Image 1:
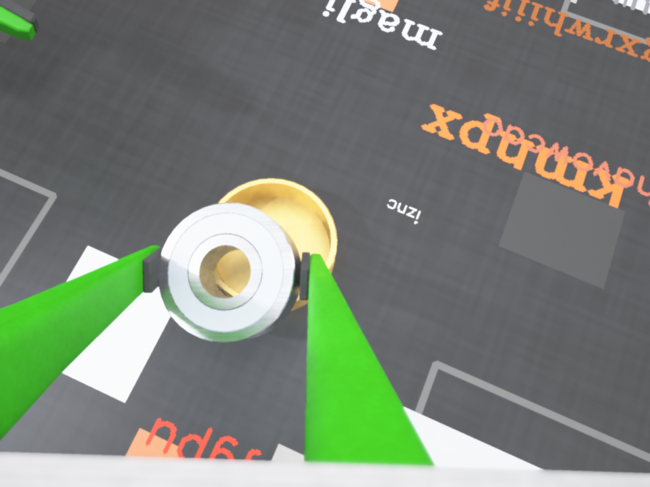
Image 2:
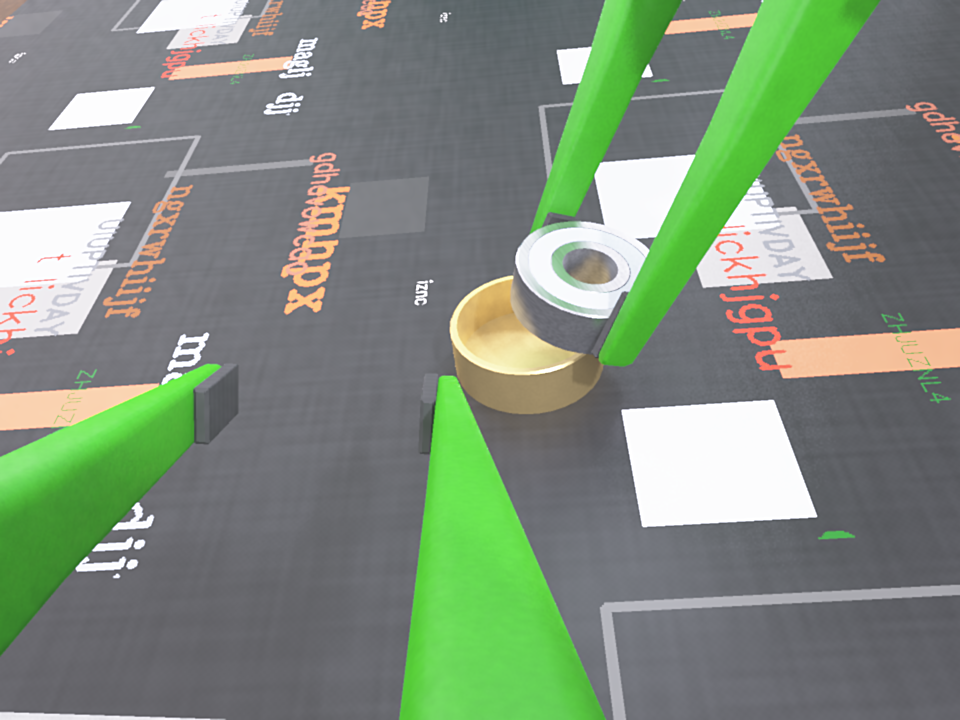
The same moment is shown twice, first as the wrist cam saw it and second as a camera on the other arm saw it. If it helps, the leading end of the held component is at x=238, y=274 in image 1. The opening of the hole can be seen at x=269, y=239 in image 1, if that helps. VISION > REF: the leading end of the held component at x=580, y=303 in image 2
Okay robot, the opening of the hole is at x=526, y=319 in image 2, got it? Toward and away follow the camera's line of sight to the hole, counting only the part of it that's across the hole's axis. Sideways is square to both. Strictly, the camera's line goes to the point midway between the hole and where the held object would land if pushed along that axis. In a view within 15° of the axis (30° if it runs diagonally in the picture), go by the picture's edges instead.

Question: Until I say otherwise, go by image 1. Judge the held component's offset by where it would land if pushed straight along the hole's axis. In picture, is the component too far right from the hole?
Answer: No

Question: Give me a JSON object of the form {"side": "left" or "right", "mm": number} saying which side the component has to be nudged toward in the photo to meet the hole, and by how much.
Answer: {"side": "right", "mm": 11.3}

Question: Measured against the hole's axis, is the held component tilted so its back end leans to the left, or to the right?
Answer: left

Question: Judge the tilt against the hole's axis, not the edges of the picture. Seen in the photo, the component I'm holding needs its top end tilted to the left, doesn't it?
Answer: No

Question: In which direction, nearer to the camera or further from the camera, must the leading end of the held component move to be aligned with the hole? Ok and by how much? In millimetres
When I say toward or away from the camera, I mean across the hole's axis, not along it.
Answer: further, 6.5 mm

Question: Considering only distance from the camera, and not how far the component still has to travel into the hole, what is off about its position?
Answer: It is too close to the camera

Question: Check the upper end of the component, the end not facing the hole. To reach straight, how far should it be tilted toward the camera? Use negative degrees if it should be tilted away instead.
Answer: -4°

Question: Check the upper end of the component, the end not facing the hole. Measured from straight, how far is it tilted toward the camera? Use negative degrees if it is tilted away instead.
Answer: 4°
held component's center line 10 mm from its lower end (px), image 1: x=226, y=271
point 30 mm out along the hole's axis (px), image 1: x=257, y=200
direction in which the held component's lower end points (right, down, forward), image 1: [0.11, 0.12, 0.99]
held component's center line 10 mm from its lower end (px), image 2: x=589, y=270
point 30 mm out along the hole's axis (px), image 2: x=519, y=213
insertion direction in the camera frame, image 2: [0.09, 0.73, 0.68]
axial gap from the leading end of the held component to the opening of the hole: 5.7 mm
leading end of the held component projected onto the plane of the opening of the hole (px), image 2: x=580, y=321
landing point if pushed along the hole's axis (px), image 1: x=241, y=278

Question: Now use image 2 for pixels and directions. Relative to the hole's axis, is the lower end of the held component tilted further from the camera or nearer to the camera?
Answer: further
